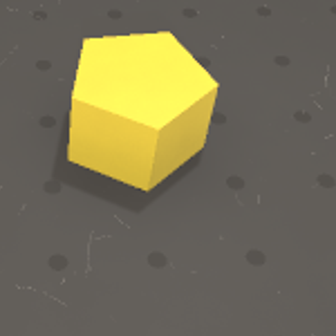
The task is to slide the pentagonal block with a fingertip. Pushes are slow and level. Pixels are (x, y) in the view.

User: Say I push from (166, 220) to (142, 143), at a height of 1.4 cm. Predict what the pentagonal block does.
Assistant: It slides along with almost no turn.
